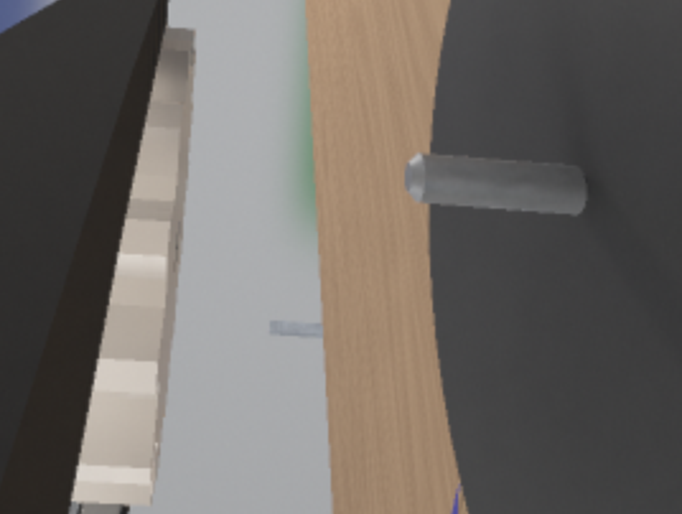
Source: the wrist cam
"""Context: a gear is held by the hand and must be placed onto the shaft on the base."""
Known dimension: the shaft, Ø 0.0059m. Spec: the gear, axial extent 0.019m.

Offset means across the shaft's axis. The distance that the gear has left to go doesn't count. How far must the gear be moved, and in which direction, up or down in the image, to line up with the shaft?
9.8 mm up
